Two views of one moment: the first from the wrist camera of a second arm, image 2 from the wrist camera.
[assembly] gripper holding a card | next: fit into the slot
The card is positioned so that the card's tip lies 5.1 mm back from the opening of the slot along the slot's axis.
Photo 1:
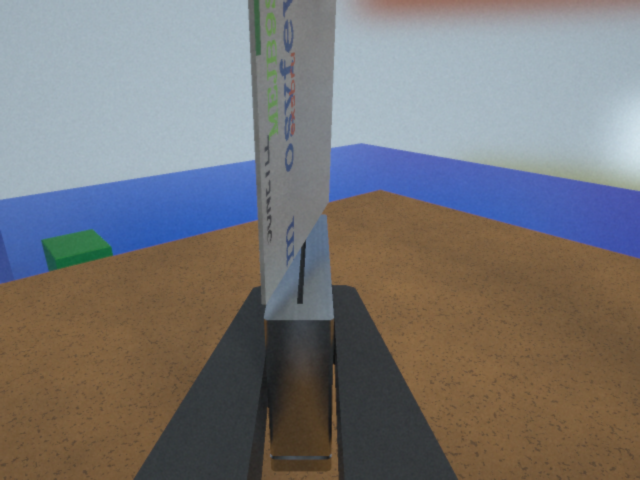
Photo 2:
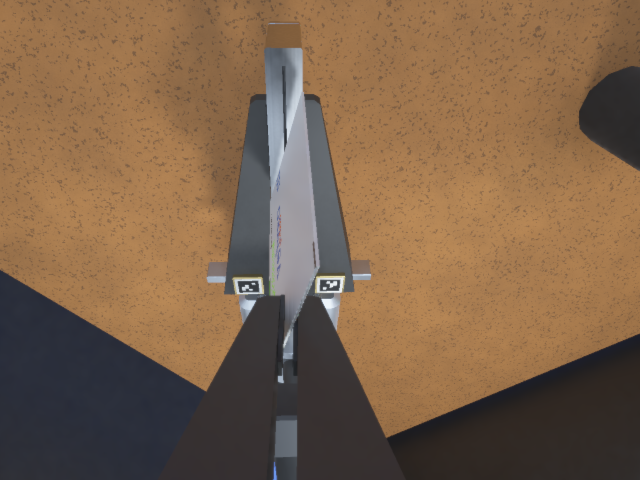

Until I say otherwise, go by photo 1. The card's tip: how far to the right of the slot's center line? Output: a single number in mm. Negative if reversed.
0

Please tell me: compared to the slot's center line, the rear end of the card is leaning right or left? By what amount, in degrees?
right, 1 degree

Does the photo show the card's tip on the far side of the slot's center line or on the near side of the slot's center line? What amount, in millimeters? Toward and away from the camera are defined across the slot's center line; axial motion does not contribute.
near side, 5 mm

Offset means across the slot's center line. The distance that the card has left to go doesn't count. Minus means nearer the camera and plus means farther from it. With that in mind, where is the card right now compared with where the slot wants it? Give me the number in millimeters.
-5 mm

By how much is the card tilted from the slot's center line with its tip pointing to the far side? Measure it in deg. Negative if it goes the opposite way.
7

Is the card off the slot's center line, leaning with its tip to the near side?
no

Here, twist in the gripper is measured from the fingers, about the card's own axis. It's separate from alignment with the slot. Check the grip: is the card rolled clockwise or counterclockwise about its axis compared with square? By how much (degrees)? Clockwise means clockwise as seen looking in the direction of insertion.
clockwise, 15 degrees

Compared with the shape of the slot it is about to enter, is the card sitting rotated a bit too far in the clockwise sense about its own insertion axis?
Yes

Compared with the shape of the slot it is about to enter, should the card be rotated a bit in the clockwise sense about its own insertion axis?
No
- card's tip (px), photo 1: (302, 243)
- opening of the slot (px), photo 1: (303, 253)
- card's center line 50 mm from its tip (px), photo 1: (303, 21)
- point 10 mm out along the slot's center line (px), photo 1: (302, 217)
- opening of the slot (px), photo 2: (285, 133)
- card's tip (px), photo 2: (285, 151)
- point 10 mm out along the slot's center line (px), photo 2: (285, 145)
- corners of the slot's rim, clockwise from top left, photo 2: (282, 68), (285, 68), (288, 188), (285, 188)
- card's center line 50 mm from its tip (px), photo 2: (287, 238)
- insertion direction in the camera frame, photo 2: [-0.05, -0.62, 0.78]
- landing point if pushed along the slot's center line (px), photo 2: (285, 146)
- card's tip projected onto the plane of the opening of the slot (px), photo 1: (302, 262)
